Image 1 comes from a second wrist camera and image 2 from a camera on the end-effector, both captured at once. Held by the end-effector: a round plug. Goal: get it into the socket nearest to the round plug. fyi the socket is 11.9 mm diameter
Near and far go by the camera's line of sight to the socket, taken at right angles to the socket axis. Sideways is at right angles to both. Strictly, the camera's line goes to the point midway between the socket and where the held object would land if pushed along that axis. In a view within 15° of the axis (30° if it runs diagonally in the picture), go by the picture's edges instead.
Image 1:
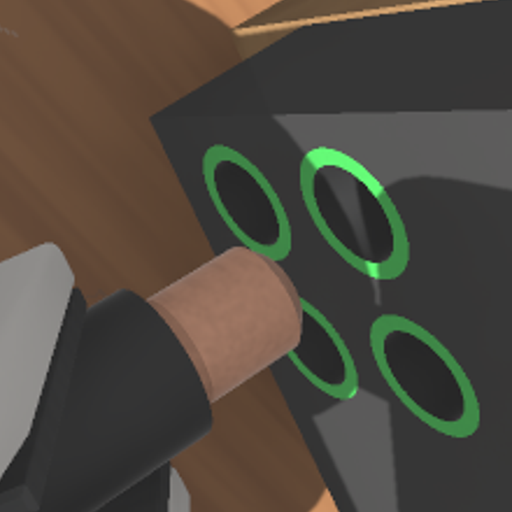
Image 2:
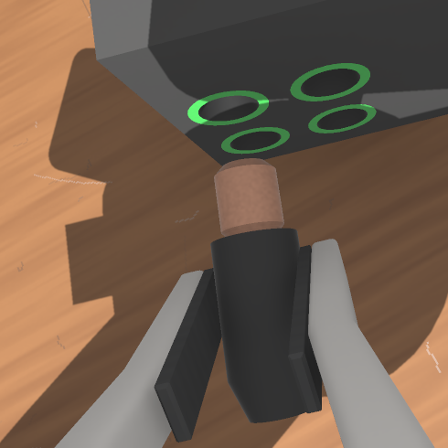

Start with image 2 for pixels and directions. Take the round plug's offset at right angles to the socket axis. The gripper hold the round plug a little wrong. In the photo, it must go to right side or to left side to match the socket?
Left side
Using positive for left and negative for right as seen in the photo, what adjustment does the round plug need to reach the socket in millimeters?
+1 mm
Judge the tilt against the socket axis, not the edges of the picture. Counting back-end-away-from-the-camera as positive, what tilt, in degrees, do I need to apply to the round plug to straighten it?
-2 degrees
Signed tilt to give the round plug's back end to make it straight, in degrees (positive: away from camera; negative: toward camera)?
-2°
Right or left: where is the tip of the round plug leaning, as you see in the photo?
right
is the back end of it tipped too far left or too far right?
left
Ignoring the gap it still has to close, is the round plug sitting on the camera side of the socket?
Yes
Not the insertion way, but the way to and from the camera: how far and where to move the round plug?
2 mm farther from the camera
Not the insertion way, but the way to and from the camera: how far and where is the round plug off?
2 mm too close to the camera
